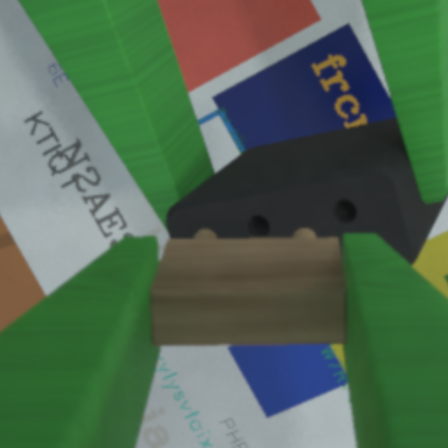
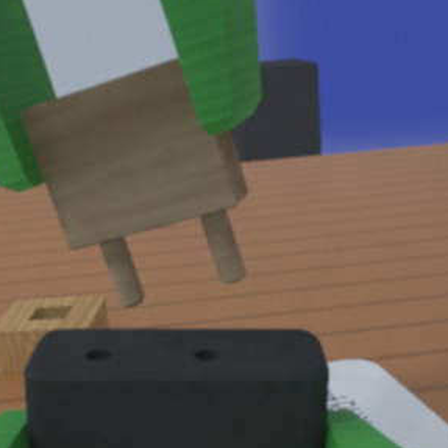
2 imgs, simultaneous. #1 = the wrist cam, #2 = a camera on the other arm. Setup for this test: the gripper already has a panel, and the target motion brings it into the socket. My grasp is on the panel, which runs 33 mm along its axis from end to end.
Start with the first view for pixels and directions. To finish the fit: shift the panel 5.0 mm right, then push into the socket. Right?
No. Tilt the panel's rear end 18.1 deg left, pivoting on its leading end. Turn it 15.1 deg counterclockwise, as seen from its rear end. Then make that move, and guide it straight in.
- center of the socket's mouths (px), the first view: [301, 219]
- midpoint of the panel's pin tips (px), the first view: [255, 238]
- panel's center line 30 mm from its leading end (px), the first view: [249, 309]
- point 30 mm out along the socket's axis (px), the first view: [242, 283]
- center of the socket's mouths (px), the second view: [152, 354]
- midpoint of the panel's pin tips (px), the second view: [183, 292]
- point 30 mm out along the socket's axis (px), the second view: [148, 164]
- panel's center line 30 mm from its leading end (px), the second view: [118, 100]
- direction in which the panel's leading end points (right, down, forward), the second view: [0.31, 0.93, 0.22]
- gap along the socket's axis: 10.6 mm
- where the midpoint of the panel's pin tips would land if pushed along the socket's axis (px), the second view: [183, 357]
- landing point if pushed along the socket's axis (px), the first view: [274, 218]
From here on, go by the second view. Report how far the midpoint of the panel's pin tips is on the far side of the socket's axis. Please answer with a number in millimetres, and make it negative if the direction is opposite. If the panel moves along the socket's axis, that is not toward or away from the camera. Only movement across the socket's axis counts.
-1.1
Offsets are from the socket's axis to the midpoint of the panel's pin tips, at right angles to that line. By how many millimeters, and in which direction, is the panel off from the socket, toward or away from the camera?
1.1 mm toward the camera
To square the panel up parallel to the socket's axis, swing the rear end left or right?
right
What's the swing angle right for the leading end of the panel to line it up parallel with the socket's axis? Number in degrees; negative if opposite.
-17.7
